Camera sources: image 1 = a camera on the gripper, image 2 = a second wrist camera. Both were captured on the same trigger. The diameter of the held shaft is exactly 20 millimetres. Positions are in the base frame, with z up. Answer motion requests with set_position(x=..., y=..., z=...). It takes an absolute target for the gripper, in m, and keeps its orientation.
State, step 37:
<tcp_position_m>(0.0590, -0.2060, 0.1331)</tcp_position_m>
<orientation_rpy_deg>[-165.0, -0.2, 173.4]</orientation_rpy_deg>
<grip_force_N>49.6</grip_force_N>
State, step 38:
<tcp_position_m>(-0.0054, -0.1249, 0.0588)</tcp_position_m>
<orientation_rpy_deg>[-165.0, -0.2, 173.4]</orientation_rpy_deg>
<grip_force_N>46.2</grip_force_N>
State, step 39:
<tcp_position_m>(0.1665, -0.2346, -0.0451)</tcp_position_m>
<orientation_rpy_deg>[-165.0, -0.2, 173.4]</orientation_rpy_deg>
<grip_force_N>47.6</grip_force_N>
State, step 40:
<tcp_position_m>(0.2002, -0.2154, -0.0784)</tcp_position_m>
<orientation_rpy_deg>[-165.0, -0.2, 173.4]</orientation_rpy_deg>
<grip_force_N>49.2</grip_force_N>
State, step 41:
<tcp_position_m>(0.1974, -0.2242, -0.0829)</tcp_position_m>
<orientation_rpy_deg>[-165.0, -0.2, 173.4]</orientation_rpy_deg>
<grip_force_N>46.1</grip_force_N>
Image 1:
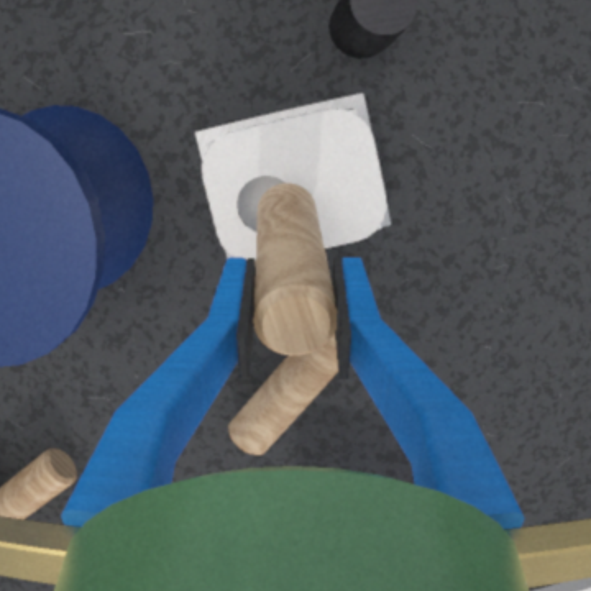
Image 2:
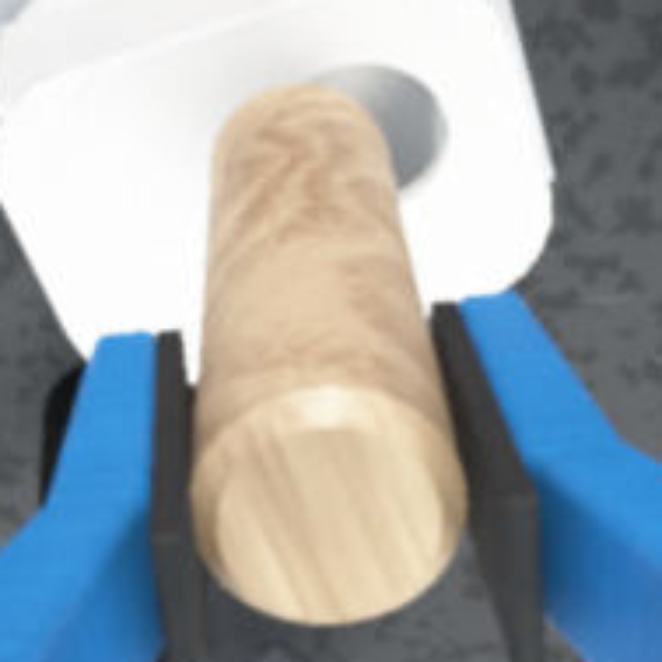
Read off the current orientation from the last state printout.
[-165.0, -0.2, 173.4]
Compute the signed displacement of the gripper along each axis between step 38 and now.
(0.2028, -0.0993, -0.1417)
